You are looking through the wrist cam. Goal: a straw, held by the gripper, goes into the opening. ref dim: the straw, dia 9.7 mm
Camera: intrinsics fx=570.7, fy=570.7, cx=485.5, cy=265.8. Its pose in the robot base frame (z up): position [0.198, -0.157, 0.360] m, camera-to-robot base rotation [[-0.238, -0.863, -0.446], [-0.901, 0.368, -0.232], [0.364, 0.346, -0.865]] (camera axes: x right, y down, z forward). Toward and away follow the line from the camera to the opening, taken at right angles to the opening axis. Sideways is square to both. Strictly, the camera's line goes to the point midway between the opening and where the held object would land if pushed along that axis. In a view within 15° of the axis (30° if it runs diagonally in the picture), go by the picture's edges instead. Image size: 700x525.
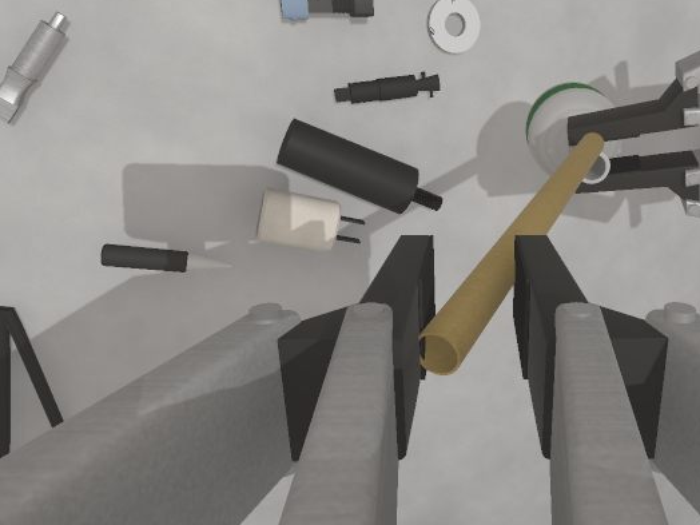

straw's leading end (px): [592, 144]
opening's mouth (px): [592, 167]
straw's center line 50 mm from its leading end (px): [565, 181]
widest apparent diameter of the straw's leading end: 23 px
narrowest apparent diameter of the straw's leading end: 23 px
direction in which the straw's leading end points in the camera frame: [0.34, -0.43, 0.83]
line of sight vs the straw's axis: 18°
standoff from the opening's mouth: 8.4 mm
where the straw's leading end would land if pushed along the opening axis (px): [589, 138]

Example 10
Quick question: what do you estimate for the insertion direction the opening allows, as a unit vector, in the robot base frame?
[0.00, -0.37, -0.93]

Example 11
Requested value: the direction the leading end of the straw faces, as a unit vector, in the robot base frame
[-0.08, -0.66, -0.74]

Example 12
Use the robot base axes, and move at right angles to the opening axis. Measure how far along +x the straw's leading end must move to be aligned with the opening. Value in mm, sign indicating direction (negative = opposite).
-12.9

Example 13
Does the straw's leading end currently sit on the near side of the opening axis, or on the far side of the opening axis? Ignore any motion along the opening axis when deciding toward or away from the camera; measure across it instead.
near side

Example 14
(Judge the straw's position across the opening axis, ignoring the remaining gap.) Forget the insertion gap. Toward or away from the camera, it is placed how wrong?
Too much toward the camera

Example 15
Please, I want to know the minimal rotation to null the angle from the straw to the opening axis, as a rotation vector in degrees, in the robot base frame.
[20, -4, 2]

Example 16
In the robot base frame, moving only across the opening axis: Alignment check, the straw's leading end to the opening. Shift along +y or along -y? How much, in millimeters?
+y, 0.4 mm
